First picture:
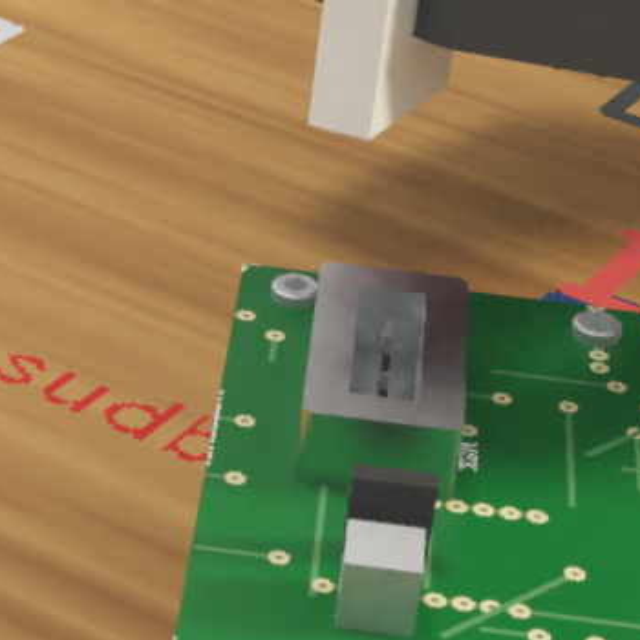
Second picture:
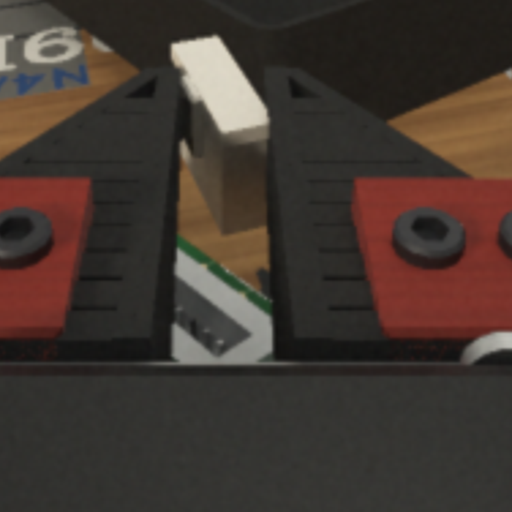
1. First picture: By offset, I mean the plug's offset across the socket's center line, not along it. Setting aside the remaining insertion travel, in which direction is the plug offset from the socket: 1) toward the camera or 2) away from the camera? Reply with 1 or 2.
2
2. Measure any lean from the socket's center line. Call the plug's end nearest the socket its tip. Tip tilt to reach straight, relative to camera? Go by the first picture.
7° away from the camera.
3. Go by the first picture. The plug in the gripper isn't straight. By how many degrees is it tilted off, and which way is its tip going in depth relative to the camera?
7°, tip toward the camera
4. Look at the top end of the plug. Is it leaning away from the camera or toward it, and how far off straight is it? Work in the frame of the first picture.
Away from the camera, 7 degrees
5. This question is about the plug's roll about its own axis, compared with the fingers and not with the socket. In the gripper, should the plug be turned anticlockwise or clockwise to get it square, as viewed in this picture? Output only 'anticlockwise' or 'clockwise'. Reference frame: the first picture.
clockwise
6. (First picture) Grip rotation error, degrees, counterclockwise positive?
+19°
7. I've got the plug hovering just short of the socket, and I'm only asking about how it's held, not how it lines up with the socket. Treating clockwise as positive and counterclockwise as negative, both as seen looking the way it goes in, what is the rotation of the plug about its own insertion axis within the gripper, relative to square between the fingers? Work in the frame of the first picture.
-19°
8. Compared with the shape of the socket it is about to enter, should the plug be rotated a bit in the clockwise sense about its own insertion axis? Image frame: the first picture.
No
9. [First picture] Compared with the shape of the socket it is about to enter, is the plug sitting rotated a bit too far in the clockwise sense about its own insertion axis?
Yes
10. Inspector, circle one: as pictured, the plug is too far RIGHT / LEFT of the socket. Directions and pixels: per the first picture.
Left
